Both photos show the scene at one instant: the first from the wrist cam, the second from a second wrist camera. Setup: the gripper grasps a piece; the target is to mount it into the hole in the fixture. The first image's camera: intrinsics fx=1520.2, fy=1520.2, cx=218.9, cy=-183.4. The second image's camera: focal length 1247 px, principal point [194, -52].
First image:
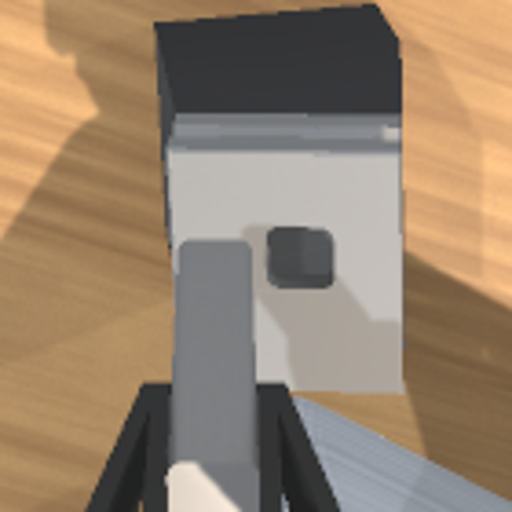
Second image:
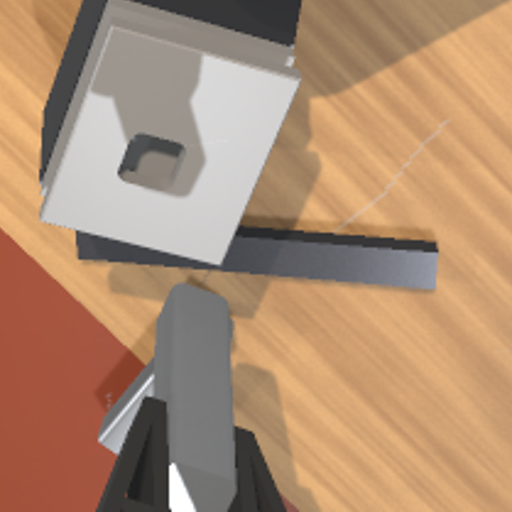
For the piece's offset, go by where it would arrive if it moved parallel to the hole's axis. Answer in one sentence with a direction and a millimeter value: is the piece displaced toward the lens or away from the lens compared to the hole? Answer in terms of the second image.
It is displaced 14 mm away from the lens.

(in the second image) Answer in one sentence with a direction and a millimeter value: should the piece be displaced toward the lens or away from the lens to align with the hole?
It should be displaced 14 mm toward the lens.

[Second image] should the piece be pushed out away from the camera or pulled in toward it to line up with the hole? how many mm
pulled in toward the camera, 14 mm

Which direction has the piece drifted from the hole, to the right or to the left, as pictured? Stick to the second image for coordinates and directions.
It has drifted to the right.

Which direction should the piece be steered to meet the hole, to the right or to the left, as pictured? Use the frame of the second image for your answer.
It should be steered to the left.

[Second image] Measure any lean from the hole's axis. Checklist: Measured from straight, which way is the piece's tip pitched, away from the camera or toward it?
The tip is pitched 5° away from the camera.

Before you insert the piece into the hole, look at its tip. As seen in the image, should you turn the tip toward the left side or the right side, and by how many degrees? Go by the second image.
The left side, 4 degrees

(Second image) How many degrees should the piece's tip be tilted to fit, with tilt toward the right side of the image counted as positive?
-4°

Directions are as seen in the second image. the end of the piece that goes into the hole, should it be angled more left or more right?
left
